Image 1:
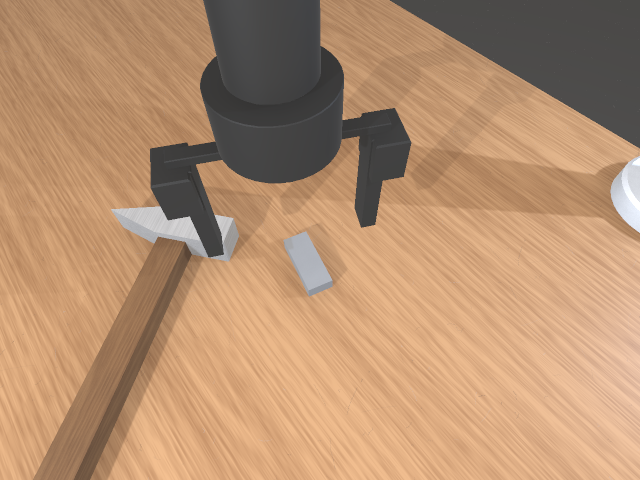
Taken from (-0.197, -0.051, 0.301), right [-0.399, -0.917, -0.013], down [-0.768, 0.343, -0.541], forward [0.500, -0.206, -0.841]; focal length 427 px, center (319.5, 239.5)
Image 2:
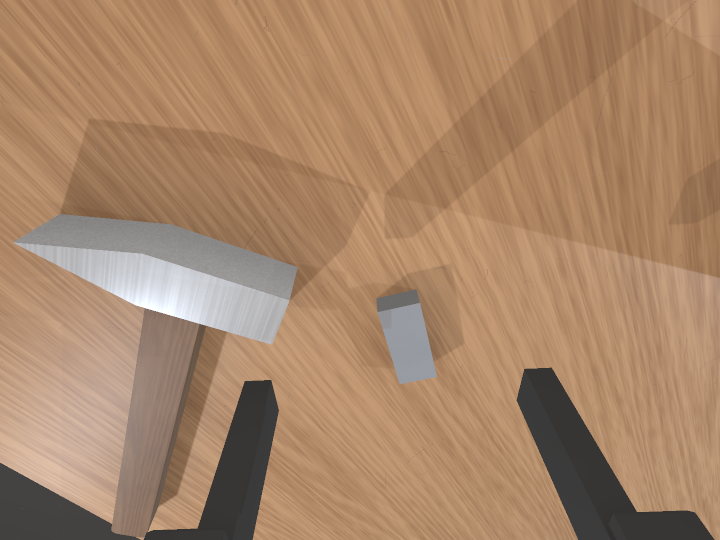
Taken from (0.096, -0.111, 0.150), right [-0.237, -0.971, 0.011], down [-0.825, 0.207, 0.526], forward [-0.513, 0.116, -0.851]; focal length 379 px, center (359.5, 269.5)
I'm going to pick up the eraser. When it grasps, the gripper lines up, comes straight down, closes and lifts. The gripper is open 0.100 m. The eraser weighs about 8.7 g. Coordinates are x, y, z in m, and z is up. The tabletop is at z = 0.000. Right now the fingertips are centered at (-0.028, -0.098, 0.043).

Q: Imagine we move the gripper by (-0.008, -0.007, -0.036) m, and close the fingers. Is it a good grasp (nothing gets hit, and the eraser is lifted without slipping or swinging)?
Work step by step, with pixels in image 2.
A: Open fingertips: (308, 344) and (508, 335)
Their height above the table: 0.007 m
Way in: clear.
The fingers overlap it by 0.004 m from their tips.
Width at the pads: 0.023 m
Once gripped, the pads press on it head-on.
Weight: about 8.7 g
Center of mass: (407, 339), 0.001 m horizontally from the middle of where it's gripped
The pads can hold that.
Answer: Yes.

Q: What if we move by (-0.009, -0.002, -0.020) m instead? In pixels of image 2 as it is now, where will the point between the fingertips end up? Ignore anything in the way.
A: (401, 367)

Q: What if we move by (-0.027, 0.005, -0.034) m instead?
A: (391, 373)
